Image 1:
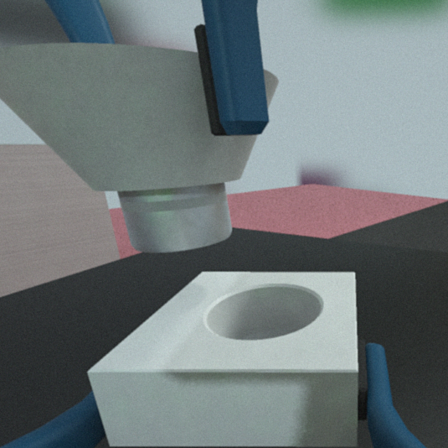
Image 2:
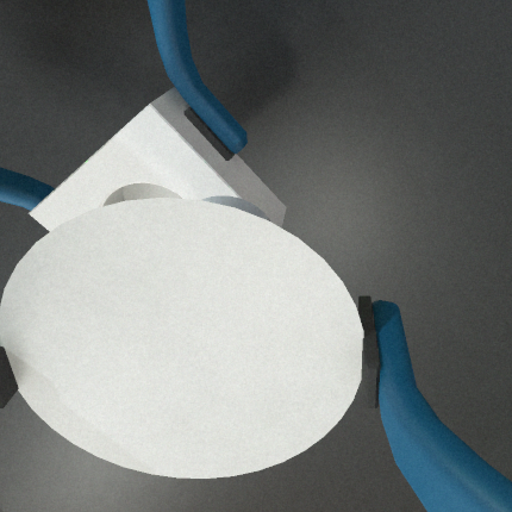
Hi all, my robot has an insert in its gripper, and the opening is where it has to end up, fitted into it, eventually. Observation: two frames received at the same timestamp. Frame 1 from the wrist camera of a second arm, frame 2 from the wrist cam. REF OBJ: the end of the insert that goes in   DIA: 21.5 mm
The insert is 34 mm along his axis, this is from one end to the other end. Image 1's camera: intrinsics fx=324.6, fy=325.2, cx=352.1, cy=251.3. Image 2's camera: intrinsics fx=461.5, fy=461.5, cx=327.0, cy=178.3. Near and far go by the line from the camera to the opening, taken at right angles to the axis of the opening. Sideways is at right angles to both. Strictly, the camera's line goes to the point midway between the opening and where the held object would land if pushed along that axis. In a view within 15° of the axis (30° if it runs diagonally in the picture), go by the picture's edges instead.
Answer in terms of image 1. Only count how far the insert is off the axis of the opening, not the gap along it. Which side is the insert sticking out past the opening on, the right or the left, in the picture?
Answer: left
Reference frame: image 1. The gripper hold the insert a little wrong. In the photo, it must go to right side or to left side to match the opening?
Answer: Right side
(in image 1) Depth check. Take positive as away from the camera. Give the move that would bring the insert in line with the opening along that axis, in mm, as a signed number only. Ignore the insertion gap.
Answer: -16.8
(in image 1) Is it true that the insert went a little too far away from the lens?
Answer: Yes
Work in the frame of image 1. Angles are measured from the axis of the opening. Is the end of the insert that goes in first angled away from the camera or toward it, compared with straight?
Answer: toward
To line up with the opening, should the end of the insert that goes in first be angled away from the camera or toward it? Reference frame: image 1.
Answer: away
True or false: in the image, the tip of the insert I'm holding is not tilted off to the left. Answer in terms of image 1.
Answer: True
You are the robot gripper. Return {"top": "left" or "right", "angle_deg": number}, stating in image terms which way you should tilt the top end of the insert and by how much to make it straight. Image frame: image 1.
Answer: {"top": "right", "angle_deg": 2.4}
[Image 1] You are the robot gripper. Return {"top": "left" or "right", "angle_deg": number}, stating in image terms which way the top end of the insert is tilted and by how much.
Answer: {"top": "left", "angle_deg": 2.4}
